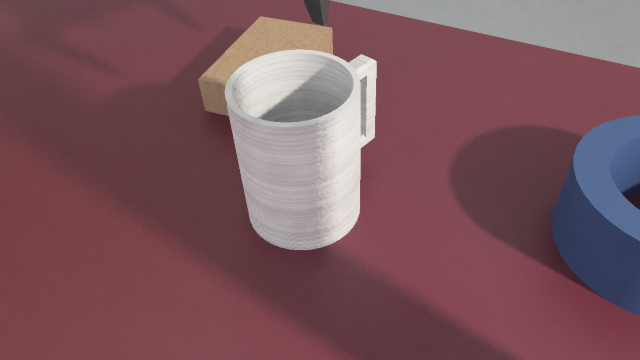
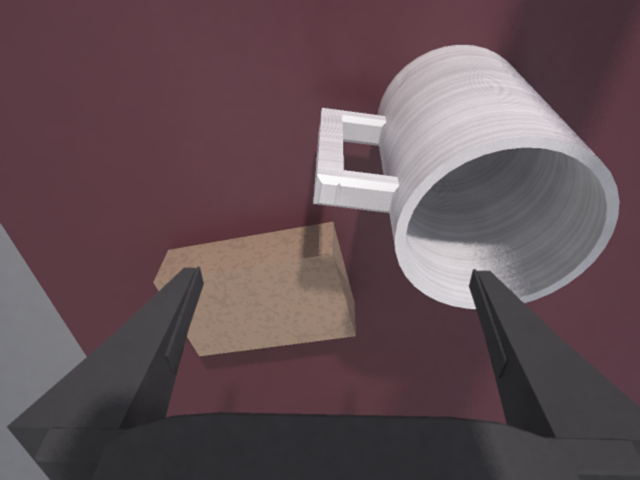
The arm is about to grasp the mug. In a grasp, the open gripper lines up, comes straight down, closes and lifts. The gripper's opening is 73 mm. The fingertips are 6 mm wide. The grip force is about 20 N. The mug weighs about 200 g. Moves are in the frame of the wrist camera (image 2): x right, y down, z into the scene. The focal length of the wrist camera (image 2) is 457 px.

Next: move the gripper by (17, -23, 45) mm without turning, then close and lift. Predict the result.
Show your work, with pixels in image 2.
Open fingertips: (278, 204) and (476, 204)
Their height above the table: 71 mm
Way in: clear.
The fingers overlap it by 21 mm from their tips.
Width at the pads: 16 mm
Once gripped, the pads press on it head-on.
Weight: about 200 g
Center of mass: (452, 158), 31 mm horizontally from the middle of where it's gripped
The pads can hold that.
Answer: It's held firmly, and lifts cleanly.
